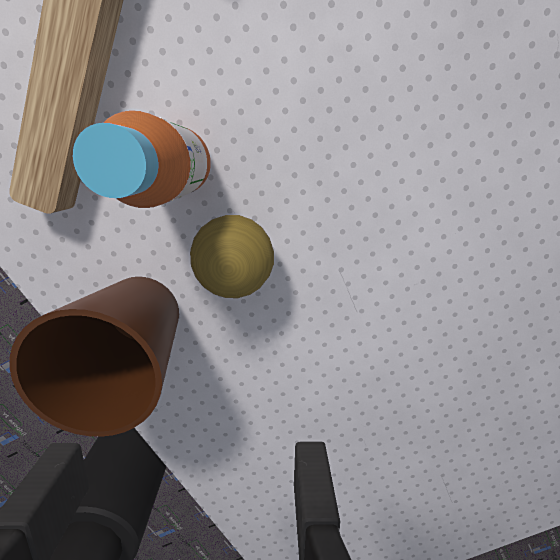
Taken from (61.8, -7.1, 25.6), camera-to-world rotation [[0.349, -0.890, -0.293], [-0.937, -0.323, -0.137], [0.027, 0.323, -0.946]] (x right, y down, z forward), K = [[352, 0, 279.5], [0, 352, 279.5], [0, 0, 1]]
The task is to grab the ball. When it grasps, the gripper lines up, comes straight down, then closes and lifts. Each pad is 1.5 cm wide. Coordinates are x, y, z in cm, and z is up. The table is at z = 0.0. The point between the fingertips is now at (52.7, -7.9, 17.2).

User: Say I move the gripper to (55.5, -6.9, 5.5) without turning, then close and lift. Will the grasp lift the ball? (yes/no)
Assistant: no
